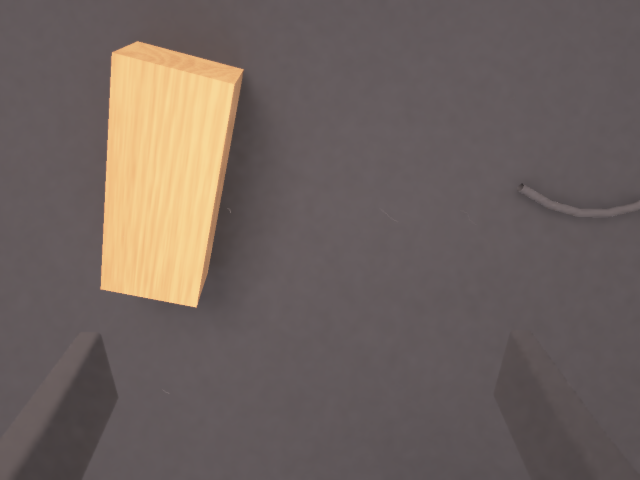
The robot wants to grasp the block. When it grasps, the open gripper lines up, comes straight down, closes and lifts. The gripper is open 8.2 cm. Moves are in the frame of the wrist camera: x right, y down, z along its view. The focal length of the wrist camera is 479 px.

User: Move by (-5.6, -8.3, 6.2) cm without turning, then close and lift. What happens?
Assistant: It's held firmly, and lifts cleanly.

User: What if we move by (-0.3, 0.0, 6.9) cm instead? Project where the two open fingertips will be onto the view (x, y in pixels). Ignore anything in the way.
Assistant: (187, 315) and (418, 314)

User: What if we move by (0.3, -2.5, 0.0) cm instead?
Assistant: (123, 246) and (514, 246)

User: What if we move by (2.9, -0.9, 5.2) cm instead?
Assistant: (273, 294) and (530, 293)

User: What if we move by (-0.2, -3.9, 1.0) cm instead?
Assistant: (119, 186) and (474, 187)

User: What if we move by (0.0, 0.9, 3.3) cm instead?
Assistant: (162, 366) and (456, 364)
